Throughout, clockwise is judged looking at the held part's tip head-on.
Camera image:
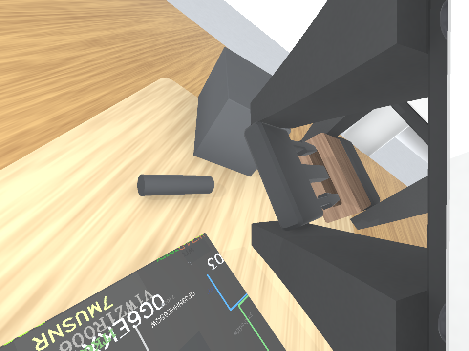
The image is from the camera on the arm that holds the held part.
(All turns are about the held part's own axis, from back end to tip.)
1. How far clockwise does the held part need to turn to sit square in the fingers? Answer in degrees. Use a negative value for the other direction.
-24.7

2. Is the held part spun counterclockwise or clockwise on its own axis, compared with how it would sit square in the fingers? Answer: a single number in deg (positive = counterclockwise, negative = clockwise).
-24.7
